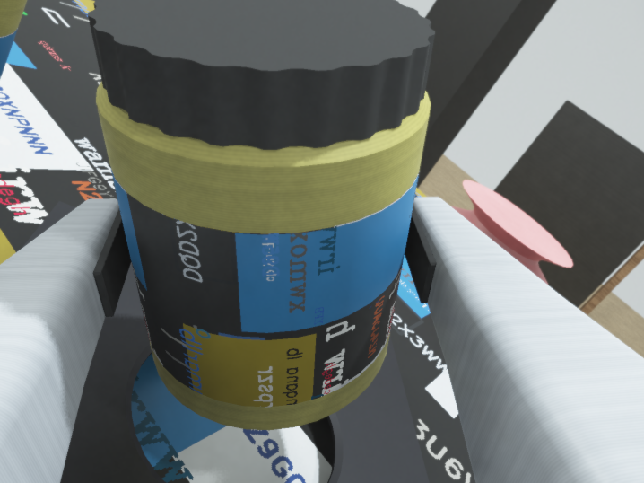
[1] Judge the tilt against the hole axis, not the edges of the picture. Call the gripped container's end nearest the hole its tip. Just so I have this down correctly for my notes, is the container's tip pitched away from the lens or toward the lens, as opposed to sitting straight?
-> Away

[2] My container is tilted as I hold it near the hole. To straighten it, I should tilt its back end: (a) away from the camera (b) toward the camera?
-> a

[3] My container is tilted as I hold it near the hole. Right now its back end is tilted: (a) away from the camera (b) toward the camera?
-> b

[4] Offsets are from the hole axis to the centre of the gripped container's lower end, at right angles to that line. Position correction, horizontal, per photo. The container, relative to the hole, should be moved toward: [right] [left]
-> Right

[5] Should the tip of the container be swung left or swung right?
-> It should be swung left.

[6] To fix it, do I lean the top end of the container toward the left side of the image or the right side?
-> Right side

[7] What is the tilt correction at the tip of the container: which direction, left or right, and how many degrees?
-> Left, 23°
